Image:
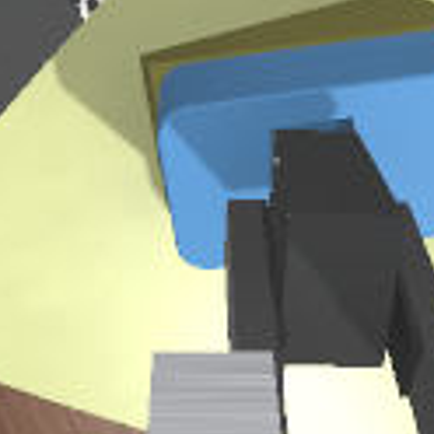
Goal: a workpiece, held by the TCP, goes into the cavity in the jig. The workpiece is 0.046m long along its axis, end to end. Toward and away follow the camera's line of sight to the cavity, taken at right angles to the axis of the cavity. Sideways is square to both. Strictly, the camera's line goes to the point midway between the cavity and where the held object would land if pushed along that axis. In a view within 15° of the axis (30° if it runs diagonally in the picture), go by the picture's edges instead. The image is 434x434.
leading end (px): (311, 189)
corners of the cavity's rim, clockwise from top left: (268, 128), (353, 117), (358, 223), (279, 234)
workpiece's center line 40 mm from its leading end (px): (334, 277)
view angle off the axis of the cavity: 31 degrees
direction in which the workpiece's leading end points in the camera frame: [0.11, -0.25, 0.96]
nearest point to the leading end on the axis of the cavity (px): (319, 189)
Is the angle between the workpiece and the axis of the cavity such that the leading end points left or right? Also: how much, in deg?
0 degrees
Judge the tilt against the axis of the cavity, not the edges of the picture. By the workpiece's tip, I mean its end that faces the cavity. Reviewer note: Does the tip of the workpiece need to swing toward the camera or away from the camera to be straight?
The tip needs to swing 12° toward the camera.
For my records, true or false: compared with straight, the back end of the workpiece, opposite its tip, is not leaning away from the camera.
True
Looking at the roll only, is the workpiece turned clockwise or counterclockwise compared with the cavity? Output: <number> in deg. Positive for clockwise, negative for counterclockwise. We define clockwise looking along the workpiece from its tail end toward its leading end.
9
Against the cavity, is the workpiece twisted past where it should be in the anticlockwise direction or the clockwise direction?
clockwise
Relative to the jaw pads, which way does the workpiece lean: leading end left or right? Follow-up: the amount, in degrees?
right, 3 degrees
